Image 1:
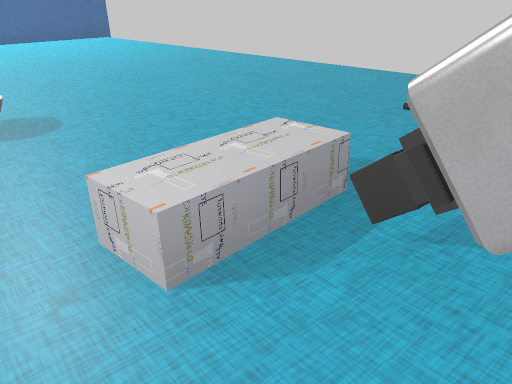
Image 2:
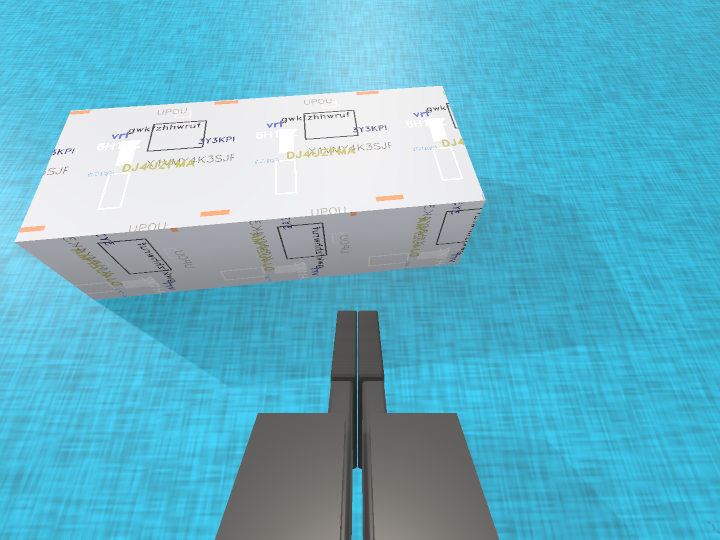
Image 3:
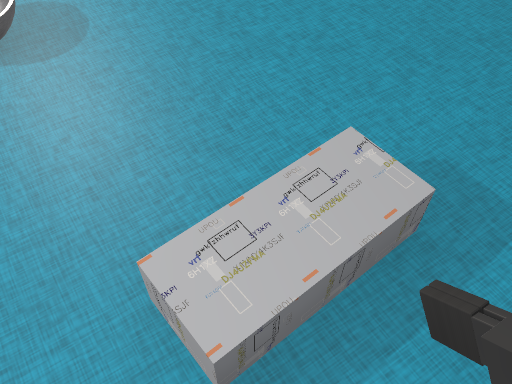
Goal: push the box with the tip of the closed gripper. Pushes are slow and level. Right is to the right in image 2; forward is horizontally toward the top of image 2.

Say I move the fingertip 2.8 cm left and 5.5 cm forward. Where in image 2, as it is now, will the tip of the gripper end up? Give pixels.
(281, 204)

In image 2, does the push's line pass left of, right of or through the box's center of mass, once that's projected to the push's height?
Through it

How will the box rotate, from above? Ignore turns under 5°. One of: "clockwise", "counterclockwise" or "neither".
neither

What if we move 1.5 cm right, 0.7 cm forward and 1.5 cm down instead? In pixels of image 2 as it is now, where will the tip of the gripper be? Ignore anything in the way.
(403, 346)

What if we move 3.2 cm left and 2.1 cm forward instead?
(255, 287)
